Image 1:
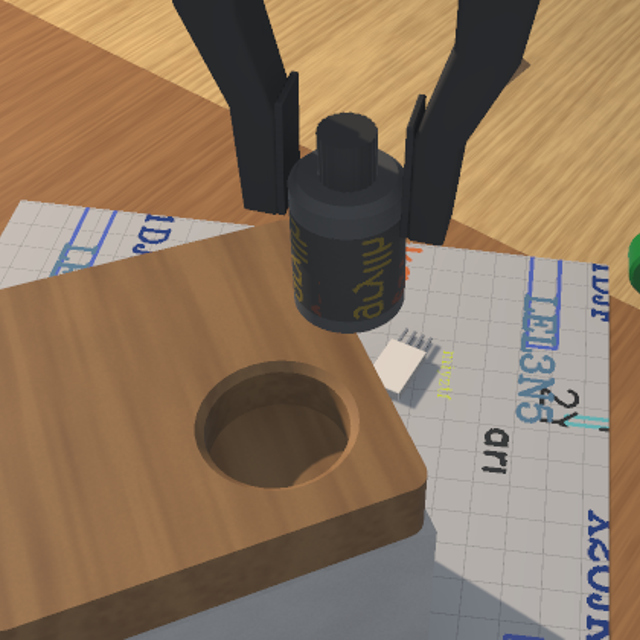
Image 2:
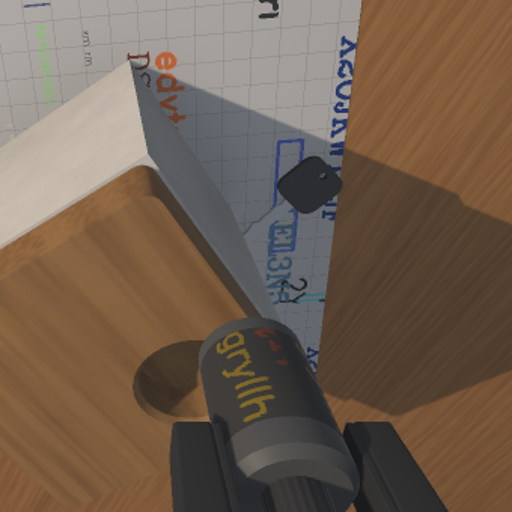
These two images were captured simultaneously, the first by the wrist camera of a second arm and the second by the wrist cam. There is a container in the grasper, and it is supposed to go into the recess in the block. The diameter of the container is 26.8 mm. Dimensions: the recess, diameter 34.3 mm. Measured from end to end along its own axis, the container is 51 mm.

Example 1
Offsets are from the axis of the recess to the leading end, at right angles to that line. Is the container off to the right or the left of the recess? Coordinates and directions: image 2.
It's off to the right.

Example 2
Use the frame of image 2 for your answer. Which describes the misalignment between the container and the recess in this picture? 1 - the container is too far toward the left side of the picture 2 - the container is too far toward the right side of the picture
2

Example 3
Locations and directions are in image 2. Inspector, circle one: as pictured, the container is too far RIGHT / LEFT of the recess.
Right

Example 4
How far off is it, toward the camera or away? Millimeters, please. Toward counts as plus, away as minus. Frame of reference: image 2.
+25.3 mm

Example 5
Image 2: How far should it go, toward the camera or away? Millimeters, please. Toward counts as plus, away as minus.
-25.3 mm
